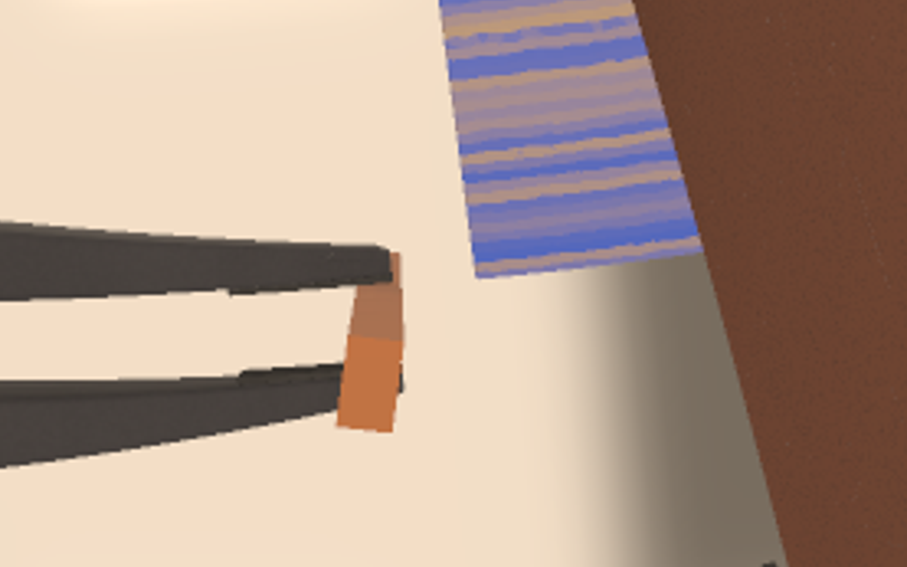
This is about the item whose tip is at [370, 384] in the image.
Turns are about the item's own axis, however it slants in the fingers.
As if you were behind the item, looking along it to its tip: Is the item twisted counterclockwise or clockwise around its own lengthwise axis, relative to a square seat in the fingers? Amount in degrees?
Counterclockwise, 13°
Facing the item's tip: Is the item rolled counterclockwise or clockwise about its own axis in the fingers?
Clockwise
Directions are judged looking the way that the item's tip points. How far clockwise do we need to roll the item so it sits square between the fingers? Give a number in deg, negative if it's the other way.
13
